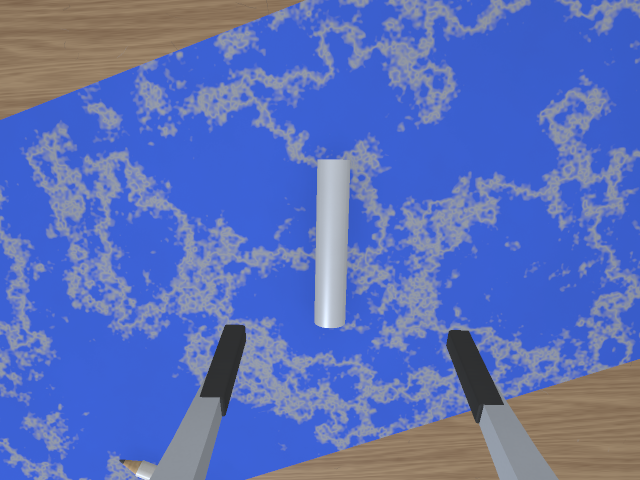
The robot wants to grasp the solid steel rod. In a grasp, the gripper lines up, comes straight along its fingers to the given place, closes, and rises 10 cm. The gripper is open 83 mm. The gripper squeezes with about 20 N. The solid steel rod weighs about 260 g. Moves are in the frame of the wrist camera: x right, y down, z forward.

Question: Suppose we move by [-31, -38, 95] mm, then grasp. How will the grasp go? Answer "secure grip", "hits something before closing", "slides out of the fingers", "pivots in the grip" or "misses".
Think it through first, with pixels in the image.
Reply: Open fingertips: [223, 241] and [353, 244]
Their height above the table: 8 mm
Way in: clear.
The fingers overlap it by 14 mm from their tips.
Width at the pads: 19 mm
Once gripped, the pads press on it head-on.
Weight: about 260 g
Center of mass: [331, 243]
The pads can hold that.
Answer: secure grip

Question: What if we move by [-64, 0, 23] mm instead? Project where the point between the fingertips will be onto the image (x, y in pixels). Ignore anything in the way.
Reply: [205, 324]

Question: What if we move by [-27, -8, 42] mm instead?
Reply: [287, 301]
